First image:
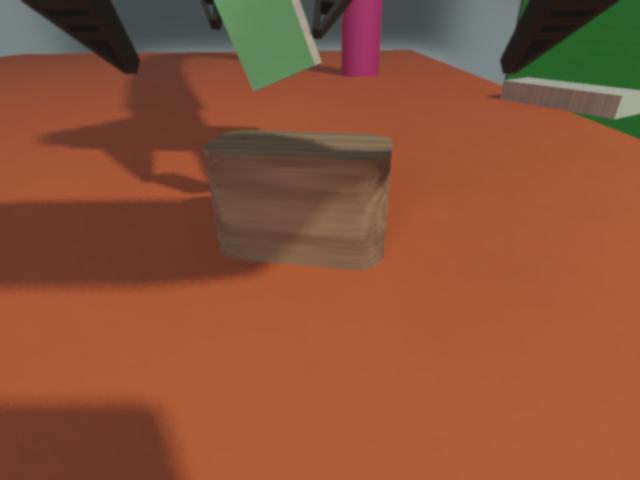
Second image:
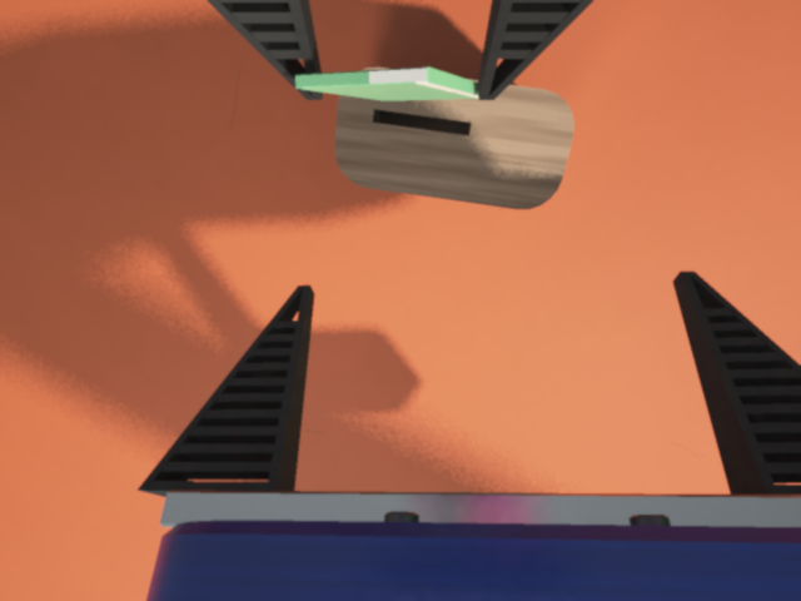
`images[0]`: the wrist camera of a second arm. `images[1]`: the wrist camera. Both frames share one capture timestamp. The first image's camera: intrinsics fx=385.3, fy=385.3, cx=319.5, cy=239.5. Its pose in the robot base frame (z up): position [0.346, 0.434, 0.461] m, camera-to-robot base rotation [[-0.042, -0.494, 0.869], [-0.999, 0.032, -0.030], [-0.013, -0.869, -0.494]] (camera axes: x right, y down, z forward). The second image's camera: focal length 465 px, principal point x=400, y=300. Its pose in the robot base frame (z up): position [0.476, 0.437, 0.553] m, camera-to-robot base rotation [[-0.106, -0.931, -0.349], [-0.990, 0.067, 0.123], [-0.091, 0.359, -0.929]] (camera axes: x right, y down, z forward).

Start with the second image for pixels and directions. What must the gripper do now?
Tilt the held card's rear end 20.9° right, pivoting on its leading end. Roll it 7.3° clockwise, as seen from its rear end. Move the held card 4 mm left and 6 mm down in the image. Then slide it straight in.
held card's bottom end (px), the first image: x=287, y=77
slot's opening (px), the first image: x=277, y=139
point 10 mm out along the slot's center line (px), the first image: x=275, y=108
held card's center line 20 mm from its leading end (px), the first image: x=261, y=11
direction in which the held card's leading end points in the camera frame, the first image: [0.37, 0.83, 0.42]
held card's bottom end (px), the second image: x=434, y=94
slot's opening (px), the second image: x=421, y=122
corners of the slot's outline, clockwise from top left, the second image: x=373, y=109, x=471, y=122, x=469, y=135, x=372, y=122
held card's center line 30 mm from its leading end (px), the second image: x=363, y=79
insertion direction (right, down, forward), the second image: [0.09, -0.36, 0.93]
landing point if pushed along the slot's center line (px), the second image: x=436, y=98
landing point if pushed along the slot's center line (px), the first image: x=290, y=134
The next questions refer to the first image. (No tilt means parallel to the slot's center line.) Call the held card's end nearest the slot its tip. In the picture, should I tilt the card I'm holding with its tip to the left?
Yes
